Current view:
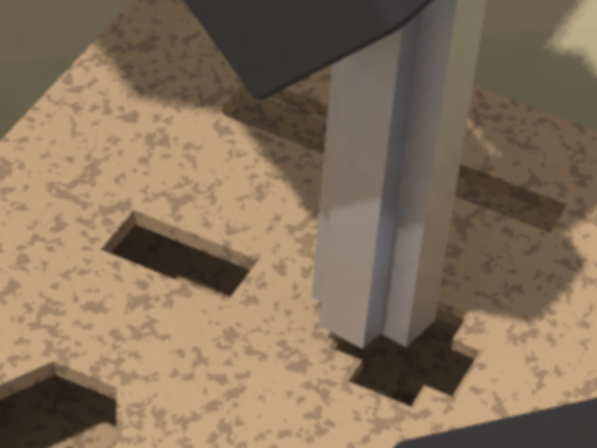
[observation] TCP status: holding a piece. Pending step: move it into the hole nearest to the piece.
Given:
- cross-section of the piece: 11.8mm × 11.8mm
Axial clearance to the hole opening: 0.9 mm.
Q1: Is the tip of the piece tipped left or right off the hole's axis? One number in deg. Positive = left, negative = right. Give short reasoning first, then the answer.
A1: Tip at x=372, y=314
30 mm back along its center line: x=403, y=62
If it were straight, that would be at x=384, y=88
The difference has a component of 17.1 px right
At about 11.07 px/mm, that's 17.1 / 11.07 = 1.5 mm
Its tail end leans asin(1.5 / 30) = 3° that way, so its tip points left
So: 3
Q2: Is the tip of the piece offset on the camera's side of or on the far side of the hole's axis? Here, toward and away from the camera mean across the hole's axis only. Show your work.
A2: Tip at x=372, y=314, hole at x=408, y=346
Gap along the axis ≈ 0.9 mm
Pushed straight in, it lands at x=372, y=320
Its miss has a component of 23.2 px away from the camera
Scale that way ≈ 7.19 px/mm
Offset = 23.2 / 7.19 = 3.2 mm
So: far side
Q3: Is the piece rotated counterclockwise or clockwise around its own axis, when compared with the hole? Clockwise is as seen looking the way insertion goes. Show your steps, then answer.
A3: Across its tip, its midline runs from x=331, y=292 to x=413, y=335
Matched to the hole, that would run from x=328, y=296 to x=417, y=331
So it's rolled about 9° clockwise
So: clockwise
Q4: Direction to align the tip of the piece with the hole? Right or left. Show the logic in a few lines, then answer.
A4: Tip at x=372, y=314, hole at x=408, y=346
Gap along the axis ≈ 0.9 mm
Pushed straight in, it lands at x=372, y=320
Its miss has a component of 37.8 px left
Scale that way ≈ 9.58 px/mm
Offset = 37.8 / 9.58 = 3.9 mm
So: right
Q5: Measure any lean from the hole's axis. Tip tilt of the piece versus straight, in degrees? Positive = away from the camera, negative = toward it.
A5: -8°
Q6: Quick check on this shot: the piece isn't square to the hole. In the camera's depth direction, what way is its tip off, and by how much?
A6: Toward the camera, 8°
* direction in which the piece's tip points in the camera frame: [-0.16, 0.67, 0.73]
